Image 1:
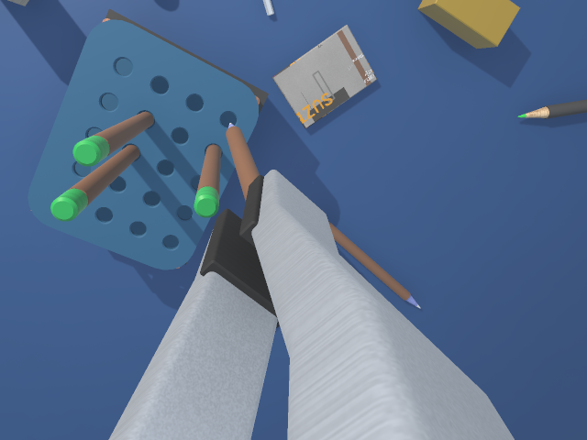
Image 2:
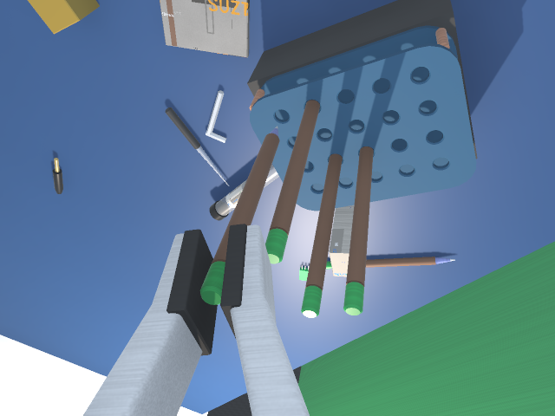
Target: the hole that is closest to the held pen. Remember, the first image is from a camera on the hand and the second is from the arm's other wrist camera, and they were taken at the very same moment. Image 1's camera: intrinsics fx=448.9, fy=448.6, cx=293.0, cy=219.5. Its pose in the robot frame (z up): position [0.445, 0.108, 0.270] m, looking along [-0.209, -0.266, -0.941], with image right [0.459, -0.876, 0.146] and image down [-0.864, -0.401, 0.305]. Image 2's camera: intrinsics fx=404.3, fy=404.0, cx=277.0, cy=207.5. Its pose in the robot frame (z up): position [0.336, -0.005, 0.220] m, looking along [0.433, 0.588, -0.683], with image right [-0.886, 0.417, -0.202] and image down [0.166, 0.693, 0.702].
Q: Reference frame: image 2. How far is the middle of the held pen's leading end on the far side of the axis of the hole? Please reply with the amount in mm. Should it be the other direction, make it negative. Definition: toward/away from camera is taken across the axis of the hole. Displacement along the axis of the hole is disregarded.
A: -1
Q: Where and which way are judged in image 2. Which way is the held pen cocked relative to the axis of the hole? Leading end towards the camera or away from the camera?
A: Away
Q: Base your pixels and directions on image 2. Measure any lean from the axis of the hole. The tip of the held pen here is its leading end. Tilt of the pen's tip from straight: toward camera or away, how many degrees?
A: Away, 12°
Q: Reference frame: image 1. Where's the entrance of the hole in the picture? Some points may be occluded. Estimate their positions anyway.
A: [228, 120]
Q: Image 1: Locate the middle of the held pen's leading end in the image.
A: [230, 123]
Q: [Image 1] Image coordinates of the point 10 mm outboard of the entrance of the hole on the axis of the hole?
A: [228, 122]
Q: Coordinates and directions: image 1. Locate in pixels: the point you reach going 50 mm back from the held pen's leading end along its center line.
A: [242, 158]
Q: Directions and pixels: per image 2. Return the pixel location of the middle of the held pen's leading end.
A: [277, 126]
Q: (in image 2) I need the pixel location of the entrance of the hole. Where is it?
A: [281, 116]
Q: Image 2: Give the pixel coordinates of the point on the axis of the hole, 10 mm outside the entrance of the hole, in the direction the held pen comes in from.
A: [278, 126]
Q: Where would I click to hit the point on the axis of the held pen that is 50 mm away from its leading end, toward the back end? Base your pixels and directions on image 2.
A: [260, 170]
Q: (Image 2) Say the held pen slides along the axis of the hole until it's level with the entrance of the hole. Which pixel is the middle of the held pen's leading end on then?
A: [281, 115]
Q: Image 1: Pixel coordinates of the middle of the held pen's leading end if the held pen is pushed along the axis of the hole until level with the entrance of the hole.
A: [230, 121]
